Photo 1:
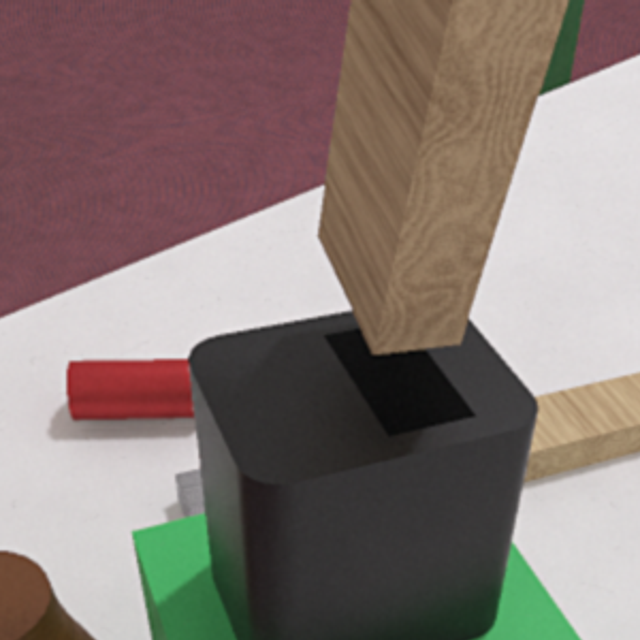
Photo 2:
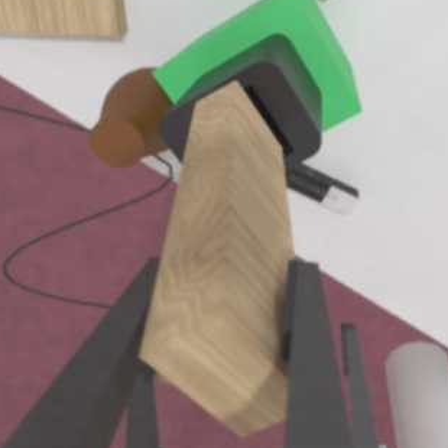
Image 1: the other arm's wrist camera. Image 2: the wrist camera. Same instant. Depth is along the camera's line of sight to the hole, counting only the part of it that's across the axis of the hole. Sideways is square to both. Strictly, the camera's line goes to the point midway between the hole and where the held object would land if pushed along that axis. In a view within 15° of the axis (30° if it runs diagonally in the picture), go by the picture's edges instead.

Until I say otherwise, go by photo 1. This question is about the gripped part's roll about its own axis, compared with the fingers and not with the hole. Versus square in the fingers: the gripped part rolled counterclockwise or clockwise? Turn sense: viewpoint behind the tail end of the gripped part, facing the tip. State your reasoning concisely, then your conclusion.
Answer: Across its tip, its midline runs from (343, 292) to (427, 284)
Square in the fingers, that would run from (342, 277) to (430, 299)
So it's rolled about 29° counterclockwise
Answer: Counterclockwise

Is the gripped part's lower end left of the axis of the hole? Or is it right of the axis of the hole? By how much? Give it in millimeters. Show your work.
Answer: Tip at (386, 288), hole at (396, 374)
Gap along the axis ≈ 14.8 mm
Pushed straight in, it lands at (382, 351)
Its miss has a component of 15.2 px left
Scale that way ≈ 4.96 px/mm
Offset = 15.2 / 4.96 = 3.1 mm
Answer: Left, 3.1 mm

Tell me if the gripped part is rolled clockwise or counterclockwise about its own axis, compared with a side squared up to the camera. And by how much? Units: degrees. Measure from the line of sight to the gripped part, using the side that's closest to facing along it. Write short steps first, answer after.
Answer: Across its tip, its midline runs from (343, 292) to (427, 284)
Square to the camera, that would run from (342, 277) to (430, 298)
So it's rolled about 28° counterclockwise
Answer: Counterclockwise, 28 deg

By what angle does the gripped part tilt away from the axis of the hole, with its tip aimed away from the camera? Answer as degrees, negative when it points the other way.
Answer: 7

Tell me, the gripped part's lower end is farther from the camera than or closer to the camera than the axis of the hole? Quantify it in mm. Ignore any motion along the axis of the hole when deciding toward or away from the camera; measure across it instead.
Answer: Farther, 7.3 mm

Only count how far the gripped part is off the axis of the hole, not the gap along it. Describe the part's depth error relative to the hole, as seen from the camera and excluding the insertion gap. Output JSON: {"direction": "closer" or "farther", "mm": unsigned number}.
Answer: {"direction": "farther", "mm": 7.3}

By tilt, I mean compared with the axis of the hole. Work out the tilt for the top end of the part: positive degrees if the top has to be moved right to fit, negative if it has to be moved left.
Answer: -7°

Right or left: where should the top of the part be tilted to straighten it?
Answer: left
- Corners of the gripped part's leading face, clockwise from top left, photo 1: (317, 236), (398, 230), (460, 344), (373, 354)
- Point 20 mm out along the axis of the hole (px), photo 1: (402, 286)
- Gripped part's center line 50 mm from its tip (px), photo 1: (442, 35)
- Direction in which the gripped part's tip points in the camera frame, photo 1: [-0.19, 0.60, 0.77]
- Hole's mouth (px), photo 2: (255, 128)
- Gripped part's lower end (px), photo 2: (240, 126)
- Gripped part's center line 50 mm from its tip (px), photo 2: (238, 203)
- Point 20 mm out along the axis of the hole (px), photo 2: (248, 147)
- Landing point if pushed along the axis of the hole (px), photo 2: (246, 113)

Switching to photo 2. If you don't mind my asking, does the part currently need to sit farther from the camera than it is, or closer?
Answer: farther

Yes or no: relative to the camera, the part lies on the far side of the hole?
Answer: No
